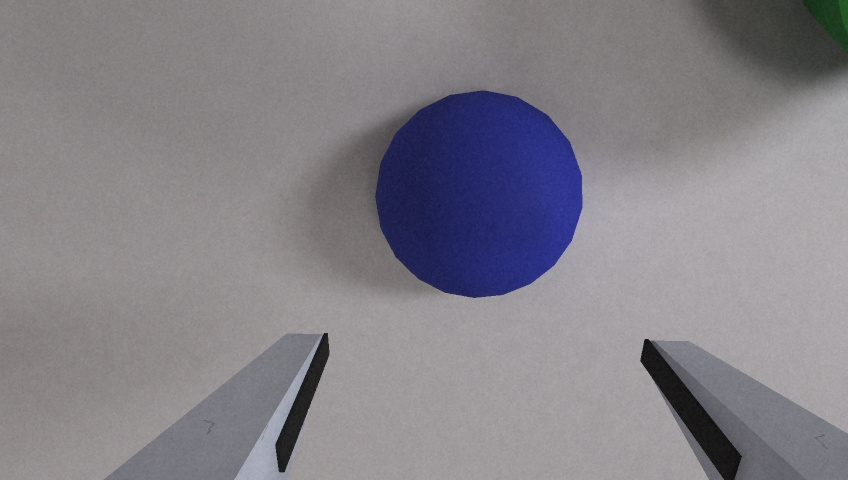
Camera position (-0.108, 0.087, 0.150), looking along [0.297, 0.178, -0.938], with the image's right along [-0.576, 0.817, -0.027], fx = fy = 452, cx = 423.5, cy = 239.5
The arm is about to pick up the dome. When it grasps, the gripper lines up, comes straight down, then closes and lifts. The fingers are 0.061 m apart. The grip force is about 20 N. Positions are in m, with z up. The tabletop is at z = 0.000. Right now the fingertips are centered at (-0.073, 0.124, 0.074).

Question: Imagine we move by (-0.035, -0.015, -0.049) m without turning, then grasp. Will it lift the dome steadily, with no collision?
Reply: No.

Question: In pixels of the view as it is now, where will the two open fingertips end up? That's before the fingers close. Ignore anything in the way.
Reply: (388, 121) and (617, 123)
